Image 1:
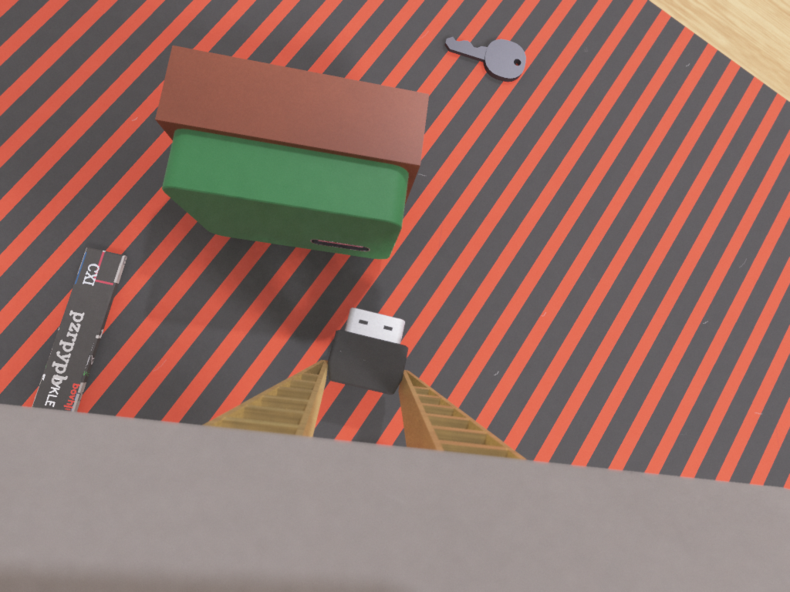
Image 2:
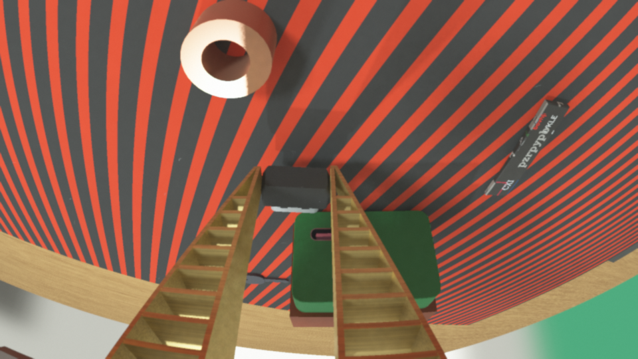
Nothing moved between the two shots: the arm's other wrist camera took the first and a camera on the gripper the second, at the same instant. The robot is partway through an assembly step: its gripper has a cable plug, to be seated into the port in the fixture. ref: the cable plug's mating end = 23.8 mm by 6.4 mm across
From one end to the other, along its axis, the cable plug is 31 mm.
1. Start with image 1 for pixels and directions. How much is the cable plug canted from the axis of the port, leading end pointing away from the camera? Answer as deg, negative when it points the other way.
9

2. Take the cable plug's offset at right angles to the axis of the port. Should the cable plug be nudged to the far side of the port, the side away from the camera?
No

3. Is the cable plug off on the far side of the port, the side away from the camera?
Yes

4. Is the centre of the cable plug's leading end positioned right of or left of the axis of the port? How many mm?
19.8 mm right

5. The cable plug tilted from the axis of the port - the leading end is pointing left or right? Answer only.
right

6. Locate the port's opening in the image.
(340, 245)

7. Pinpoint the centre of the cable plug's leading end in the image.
(377, 315)

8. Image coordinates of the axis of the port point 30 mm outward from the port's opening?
(329, 314)

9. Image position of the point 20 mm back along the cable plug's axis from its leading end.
(366, 361)

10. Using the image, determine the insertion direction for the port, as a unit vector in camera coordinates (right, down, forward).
[0.12, -0.98, 0.15]

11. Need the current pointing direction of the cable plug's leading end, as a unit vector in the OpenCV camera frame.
[0.21, -0.93, 0.31]

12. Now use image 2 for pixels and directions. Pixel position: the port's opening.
(332, 234)

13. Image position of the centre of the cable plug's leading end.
(294, 206)

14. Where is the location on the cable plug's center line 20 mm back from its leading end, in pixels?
(295, 188)

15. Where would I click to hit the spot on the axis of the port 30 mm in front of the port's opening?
(334, 205)

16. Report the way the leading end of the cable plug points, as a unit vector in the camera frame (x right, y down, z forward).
[-0.09, 0.48, 0.87]

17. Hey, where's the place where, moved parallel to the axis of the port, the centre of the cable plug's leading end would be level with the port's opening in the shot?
(298, 232)

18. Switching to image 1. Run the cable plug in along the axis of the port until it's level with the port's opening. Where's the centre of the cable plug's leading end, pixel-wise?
(386, 253)
